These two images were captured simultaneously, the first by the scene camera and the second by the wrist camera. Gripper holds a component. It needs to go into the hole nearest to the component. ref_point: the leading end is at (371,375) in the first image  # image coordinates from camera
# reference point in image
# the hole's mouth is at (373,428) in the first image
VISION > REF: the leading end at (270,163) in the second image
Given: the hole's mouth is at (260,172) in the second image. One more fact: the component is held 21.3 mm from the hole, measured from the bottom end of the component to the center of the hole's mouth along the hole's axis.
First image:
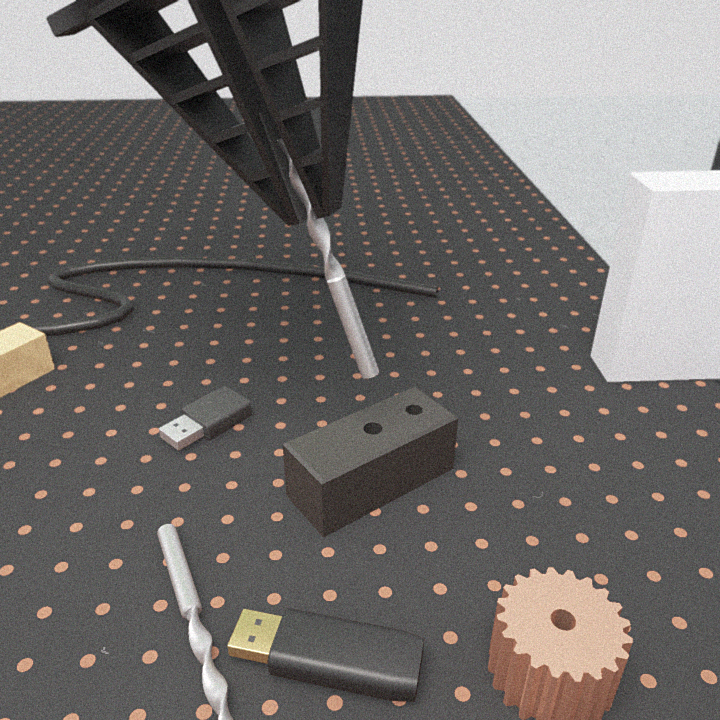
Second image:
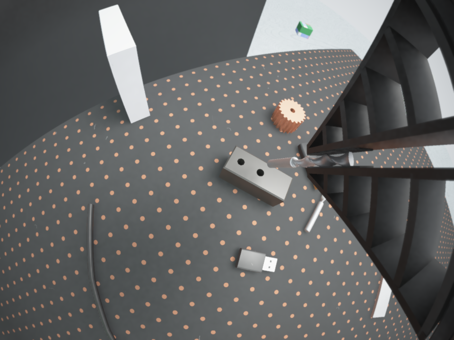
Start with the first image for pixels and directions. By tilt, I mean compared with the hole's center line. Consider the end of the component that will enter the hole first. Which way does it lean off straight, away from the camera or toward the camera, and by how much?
Toward the camera, 9°
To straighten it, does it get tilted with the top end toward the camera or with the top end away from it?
Top toward
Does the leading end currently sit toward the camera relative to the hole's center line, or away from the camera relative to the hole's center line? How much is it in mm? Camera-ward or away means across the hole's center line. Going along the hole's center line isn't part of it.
away, 0.4 mm
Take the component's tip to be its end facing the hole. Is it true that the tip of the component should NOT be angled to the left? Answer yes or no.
no
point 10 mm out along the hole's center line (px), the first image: (373,404)
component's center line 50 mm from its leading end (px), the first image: (318,229)
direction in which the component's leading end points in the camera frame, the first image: [0.32, 0.87, 0.37]
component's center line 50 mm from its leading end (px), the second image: (310,161)
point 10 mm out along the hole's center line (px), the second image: (264,168)
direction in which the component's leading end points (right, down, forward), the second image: [-0.18, 0.00, 0.98]
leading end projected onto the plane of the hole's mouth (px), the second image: (260,173)
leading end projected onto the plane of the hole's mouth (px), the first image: (370,427)
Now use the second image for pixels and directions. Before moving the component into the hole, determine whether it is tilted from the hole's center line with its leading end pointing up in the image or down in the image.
up
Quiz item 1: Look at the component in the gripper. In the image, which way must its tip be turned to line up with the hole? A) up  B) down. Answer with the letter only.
B
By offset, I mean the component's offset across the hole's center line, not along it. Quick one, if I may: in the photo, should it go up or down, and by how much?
Up, 1.0 mm
